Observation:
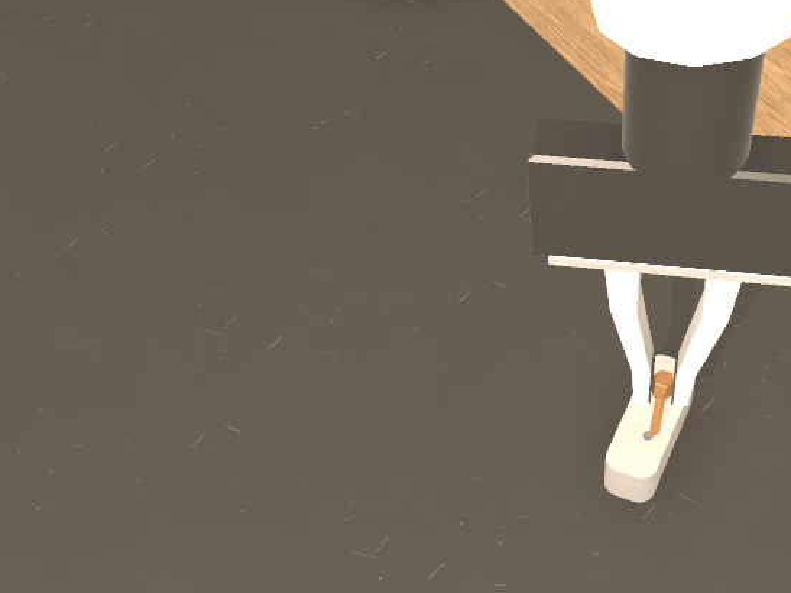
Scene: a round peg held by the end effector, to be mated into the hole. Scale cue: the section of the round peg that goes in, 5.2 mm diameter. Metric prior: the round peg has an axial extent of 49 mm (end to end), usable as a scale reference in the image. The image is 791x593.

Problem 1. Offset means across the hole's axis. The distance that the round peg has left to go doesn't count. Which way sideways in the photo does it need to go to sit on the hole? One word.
left
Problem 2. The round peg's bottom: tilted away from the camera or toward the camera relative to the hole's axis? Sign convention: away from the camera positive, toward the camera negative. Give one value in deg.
-1
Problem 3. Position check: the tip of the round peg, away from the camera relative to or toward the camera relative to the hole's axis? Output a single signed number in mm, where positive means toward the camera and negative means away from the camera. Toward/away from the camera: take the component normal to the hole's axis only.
-0.7
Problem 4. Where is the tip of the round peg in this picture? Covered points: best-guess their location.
[654, 431]
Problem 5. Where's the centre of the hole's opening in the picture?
[647, 435]
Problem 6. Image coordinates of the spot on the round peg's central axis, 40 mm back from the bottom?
[662, 388]
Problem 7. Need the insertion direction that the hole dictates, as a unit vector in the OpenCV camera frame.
[0.04, 0.56, 0.83]
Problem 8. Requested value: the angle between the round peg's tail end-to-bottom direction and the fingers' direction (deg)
3°
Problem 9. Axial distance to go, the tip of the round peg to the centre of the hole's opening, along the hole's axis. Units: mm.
3.6 mm
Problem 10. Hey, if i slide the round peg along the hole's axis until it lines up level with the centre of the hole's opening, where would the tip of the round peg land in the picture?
[654, 435]
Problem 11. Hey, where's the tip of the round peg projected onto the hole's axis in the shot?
[648, 432]
